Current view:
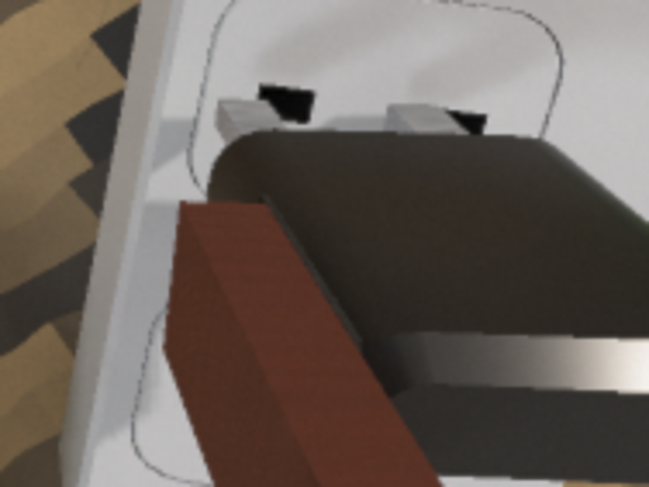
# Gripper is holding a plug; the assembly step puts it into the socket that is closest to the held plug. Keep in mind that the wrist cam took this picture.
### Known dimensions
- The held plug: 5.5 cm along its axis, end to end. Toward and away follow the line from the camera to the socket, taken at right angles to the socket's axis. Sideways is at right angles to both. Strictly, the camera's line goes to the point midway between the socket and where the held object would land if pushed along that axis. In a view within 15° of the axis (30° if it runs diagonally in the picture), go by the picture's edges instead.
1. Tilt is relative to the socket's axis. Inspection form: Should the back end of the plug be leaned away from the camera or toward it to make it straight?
The back end should be leaned 4° toward the camera.

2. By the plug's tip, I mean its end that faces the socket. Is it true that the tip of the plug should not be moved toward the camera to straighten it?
Yes

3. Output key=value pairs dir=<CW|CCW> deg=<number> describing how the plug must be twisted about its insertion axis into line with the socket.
dir=CW deg=5

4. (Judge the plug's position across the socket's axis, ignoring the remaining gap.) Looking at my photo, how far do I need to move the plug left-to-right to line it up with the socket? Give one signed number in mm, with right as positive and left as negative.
+5 mm

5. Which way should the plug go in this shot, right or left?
It should go right.

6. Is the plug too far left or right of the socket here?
left

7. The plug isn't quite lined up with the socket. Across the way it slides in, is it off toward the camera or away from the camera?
toward

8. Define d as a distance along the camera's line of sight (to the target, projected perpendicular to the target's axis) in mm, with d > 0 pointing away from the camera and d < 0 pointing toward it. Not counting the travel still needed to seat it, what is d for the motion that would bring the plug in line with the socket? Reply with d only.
6

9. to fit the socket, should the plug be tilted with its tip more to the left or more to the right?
right

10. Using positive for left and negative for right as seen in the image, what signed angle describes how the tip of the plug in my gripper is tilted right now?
4°
